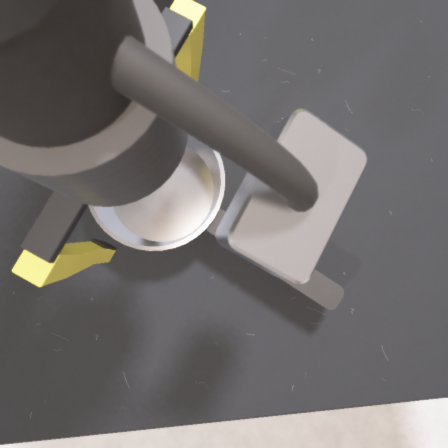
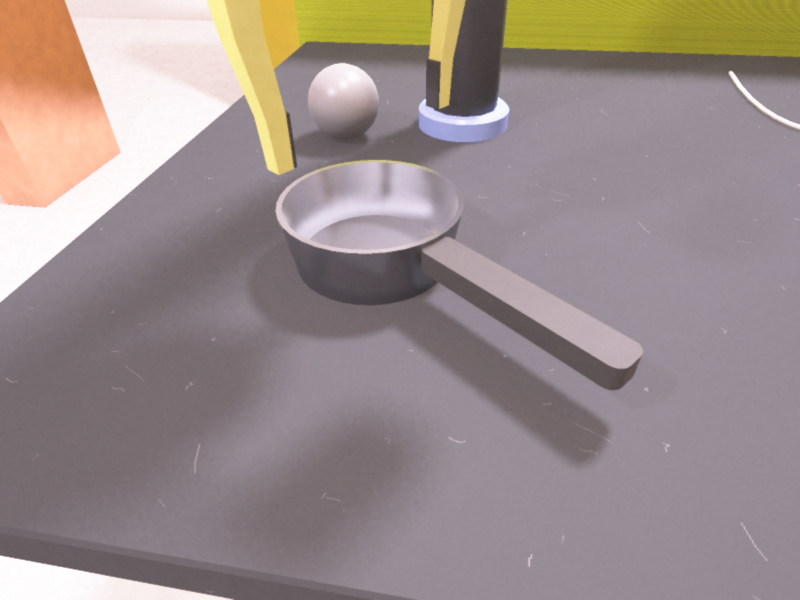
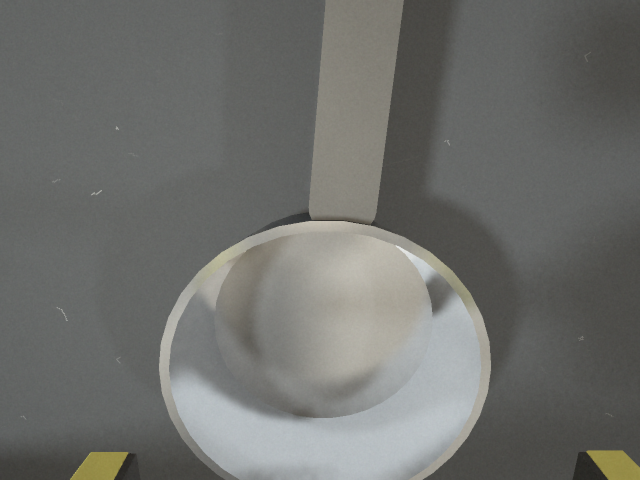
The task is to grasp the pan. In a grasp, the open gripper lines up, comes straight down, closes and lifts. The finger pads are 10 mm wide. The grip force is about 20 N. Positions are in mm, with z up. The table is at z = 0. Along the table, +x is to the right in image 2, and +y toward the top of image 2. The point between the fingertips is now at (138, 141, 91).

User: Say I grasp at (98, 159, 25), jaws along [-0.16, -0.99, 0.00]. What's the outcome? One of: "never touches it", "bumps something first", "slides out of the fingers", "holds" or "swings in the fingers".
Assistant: slides out of the fingers
